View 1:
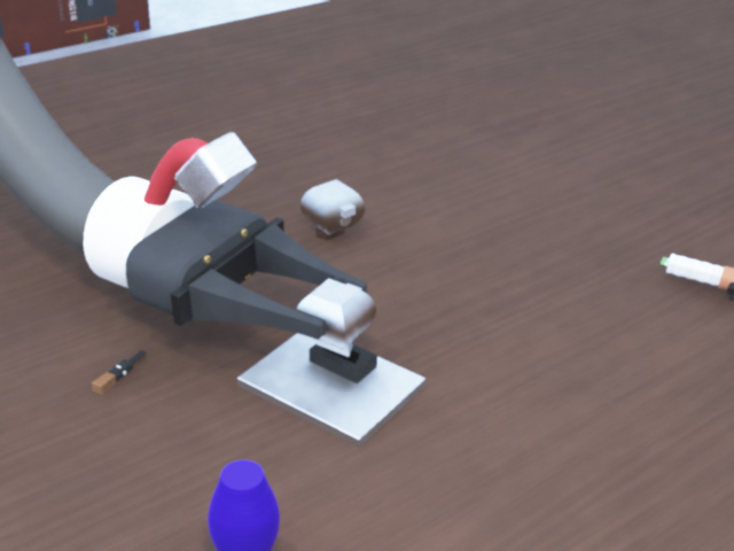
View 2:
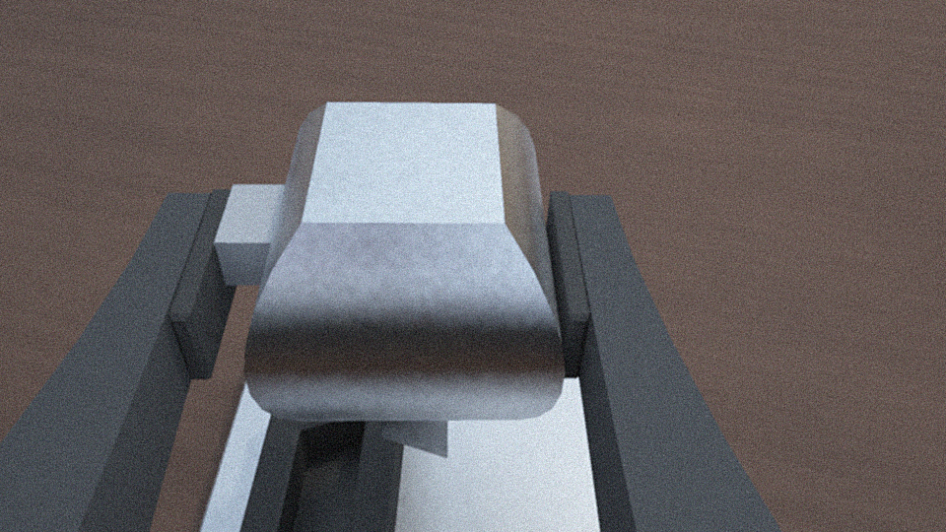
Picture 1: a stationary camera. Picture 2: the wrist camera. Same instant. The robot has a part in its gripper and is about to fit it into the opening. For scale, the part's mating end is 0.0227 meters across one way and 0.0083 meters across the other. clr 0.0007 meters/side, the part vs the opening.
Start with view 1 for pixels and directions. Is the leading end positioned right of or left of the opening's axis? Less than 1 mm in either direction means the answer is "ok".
Left
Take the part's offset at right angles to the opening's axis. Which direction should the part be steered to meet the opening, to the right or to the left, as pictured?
It should be steered to the right.
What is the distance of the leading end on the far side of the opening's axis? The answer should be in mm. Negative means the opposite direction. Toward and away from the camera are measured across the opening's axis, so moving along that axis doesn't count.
-14
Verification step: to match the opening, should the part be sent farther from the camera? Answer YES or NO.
YES
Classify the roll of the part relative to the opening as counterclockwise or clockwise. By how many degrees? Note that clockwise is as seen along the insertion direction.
Counterclockwise, 2.6°
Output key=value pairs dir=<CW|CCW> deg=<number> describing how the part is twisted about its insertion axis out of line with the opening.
dir=CCW deg=2.6
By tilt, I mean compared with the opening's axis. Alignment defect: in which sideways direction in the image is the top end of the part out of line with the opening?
Left
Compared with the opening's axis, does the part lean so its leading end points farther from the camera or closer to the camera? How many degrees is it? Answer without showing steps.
Farther, 0.9°
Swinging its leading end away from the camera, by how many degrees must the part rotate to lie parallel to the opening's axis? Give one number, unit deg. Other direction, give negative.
-0.9
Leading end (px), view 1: (336, 347)
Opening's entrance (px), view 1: (343, 351)
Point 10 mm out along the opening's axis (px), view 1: (343, 337)
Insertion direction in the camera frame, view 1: [-0.03, 0.84, 0.54]
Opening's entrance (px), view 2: (321, 479)
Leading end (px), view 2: (417, 389)
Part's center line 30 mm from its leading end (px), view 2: (410, 218)
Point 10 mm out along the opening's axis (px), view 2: (311, 437)
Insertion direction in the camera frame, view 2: [0.01, 0.74, 0.67]
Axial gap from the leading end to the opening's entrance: 14 mm
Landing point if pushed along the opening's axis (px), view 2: (423, 449)
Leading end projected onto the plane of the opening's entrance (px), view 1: (336, 366)
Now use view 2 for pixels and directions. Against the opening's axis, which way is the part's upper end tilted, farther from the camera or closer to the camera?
Closer
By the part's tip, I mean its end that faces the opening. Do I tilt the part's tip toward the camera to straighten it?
Yes.
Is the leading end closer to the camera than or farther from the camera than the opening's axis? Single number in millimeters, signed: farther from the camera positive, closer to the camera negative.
1
